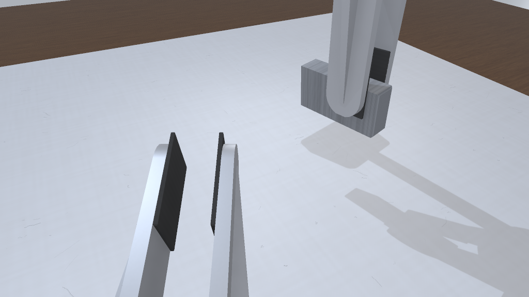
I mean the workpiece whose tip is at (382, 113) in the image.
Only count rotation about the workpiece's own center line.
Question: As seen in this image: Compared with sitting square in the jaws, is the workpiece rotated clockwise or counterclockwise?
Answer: counterclockwise
